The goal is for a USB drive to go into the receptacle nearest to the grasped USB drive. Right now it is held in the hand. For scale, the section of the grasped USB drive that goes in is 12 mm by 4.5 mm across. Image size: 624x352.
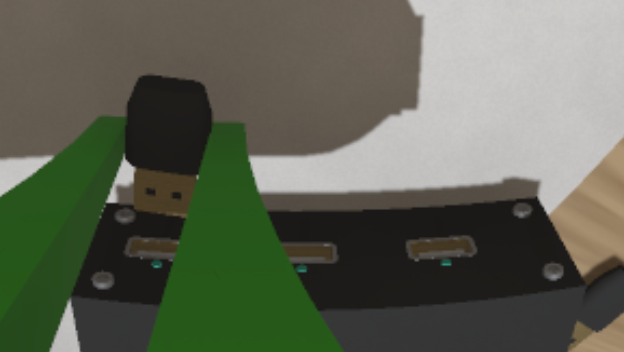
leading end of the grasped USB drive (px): (164, 208)
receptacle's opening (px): (160, 248)
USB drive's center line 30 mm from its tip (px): (171, 86)
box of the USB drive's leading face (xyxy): [133, 197, 194, 218]
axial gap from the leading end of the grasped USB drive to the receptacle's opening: 10.2 mm
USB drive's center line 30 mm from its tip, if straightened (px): (156, 80)
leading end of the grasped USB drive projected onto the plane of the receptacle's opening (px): (167, 245)
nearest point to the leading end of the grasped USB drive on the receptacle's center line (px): (157, 211)
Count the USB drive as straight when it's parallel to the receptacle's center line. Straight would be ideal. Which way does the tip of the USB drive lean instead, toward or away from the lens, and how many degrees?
Away from the lens, 5°
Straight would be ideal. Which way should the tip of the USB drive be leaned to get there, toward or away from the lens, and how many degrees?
Toward the lens, 5°
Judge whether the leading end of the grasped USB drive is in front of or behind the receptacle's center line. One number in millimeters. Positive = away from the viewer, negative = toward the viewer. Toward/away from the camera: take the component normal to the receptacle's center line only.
1.1
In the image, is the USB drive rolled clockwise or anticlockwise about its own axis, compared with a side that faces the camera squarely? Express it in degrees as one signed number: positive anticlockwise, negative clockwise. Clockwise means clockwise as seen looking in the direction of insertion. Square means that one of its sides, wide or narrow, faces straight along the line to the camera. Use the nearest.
-7
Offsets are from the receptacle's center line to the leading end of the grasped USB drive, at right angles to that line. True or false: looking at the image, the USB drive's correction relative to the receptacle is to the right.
False
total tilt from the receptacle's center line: 7 deg
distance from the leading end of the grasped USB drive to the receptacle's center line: 1.8 mm
